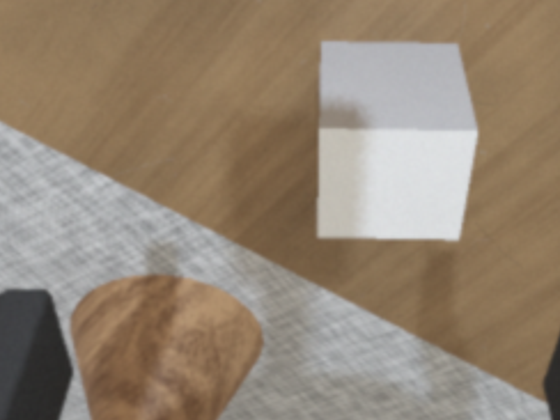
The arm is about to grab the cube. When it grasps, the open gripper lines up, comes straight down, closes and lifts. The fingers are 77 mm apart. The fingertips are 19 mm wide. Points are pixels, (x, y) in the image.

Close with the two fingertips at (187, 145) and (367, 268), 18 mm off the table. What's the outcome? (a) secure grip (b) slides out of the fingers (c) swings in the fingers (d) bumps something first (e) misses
e
